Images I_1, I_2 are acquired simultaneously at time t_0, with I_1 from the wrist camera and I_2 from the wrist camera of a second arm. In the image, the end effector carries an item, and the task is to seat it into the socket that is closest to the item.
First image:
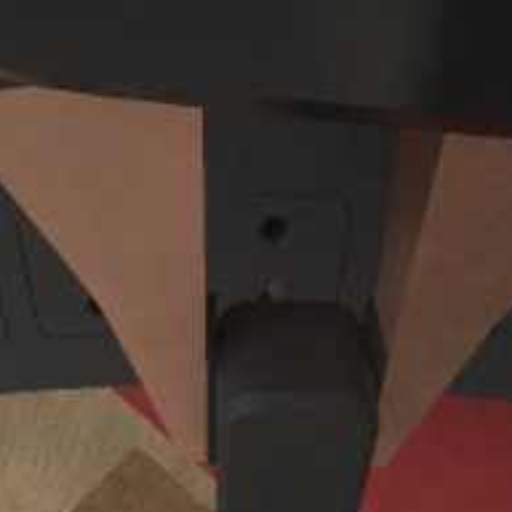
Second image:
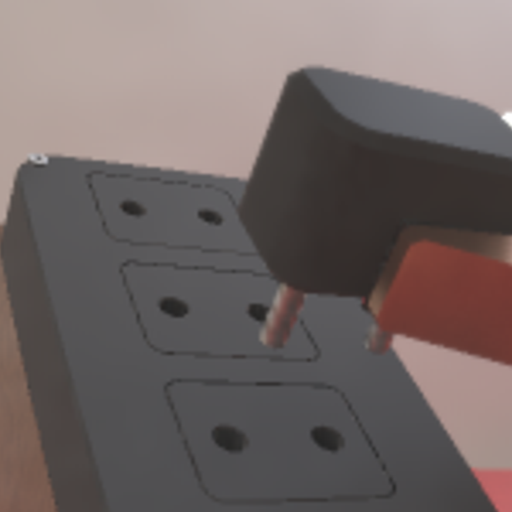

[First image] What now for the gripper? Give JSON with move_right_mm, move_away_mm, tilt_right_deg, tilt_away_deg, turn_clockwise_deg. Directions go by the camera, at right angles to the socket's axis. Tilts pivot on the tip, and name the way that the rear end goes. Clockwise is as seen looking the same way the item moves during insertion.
{"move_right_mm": 0.1, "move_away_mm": 0.2, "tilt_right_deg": 0, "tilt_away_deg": 0, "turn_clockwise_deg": 0}
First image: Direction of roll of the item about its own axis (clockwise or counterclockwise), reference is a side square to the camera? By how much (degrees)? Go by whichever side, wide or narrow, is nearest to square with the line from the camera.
clockwise, 7.3°
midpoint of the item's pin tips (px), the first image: (278, 326)
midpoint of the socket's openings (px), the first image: (273, 268)
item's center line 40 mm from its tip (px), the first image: (291, 485)
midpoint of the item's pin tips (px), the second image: (324, 345)
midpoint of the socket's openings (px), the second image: (280, 438)
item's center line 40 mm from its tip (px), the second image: (424, 124)
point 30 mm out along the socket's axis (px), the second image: (344, 298)
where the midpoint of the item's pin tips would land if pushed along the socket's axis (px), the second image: (281, 438)
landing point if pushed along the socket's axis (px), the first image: (272, 267)
